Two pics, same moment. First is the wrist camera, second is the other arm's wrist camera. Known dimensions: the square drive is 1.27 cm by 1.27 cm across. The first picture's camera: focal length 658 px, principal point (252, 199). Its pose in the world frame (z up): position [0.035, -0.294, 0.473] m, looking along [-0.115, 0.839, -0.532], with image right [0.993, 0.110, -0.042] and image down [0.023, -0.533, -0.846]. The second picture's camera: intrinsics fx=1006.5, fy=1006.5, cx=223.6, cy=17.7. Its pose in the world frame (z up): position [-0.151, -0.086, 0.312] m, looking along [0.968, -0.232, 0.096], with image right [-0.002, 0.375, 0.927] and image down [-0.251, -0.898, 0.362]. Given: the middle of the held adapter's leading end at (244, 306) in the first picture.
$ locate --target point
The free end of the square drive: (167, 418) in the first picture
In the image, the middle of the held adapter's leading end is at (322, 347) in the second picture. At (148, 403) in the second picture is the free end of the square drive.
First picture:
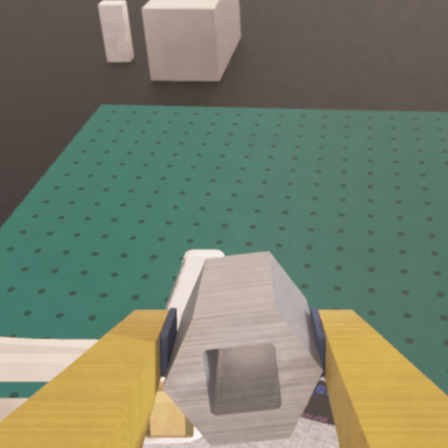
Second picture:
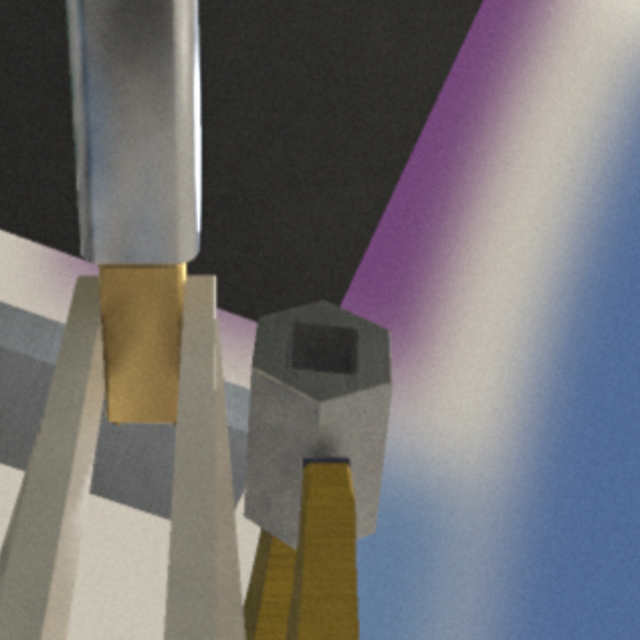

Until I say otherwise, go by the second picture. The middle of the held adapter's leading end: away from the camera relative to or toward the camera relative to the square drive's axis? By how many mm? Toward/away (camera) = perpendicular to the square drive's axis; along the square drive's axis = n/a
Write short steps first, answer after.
The second picture: leading end at (322, 347), square drive at (148, 403)
The first picture: leading end at (244, 306), square drive at (167, 418)
Let g be the gap along the axis, d the offset away from the second picture's camera, and s the offset to the right in the second picture
s ≈ 30.7 mm
In the second picture it looks -7.6 mm out along the axis: 0.74 g - 0.67 d + 0.08 s = -7.6
In the first picture it looks 11.1 mm across the axis (right is positive): 0.96 d - 0.26 s = 11.1
Solving: g = 4.4 mm, d = 19.9 mm
Answer: Away, 19.9 mm
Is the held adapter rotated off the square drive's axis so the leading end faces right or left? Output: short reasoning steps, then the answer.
Leading end at (322, 347)
20 mm back along its center line: (315, 431)
If it were straight, that would be at (319, 431)
The difference has a component of 3.3 px left
At about 5.17 px/mm, that's 3.3 / 5.17 = 0.6 mm
Its back end leans asin(0.6 / 20) = 2° that way, so its leading end points right
Answer: Right
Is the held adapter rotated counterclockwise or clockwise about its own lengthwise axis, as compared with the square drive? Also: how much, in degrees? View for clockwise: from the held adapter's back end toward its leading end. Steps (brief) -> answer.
Across its leading end, its midline runs from (255, 340) to (391, 354)
Matched to the square drive, that would run from (254, 345) to (390, 349)
So it's rolled about 7° counterclockwise
Answer: Counterclockwise, 7°
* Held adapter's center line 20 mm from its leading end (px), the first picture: (243, 342)
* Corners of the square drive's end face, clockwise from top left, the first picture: (145, 399), (188, 399), (188, 438), (147, 438)
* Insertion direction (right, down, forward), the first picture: [0.00, -0.18, 0.98]
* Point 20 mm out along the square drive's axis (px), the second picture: (151, 494)
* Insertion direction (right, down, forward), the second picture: [0.00, -0.93, -0.36]
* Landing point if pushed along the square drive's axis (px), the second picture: (323, 328)
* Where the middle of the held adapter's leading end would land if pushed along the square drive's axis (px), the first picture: (244, 299)
